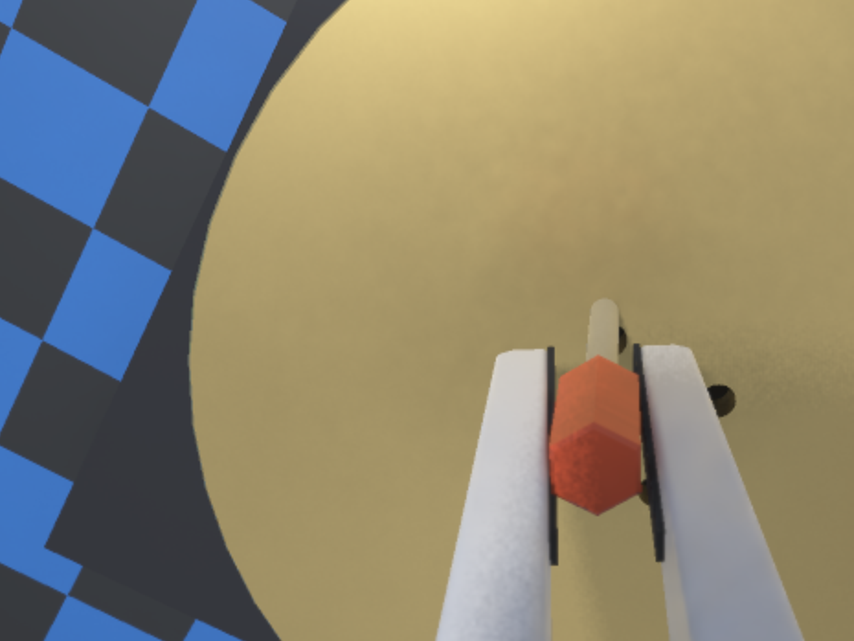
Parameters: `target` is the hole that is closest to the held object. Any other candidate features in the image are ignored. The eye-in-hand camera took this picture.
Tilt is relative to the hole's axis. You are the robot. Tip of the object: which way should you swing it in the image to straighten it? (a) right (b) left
b
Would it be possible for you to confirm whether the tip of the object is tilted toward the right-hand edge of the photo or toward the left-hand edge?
It is tilted toward the right-hand edge.
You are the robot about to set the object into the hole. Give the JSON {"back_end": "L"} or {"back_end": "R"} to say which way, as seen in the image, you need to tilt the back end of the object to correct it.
{"back_end": "R"}
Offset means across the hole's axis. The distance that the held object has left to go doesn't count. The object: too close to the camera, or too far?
Too close
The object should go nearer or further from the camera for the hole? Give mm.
Further, 5 mm.
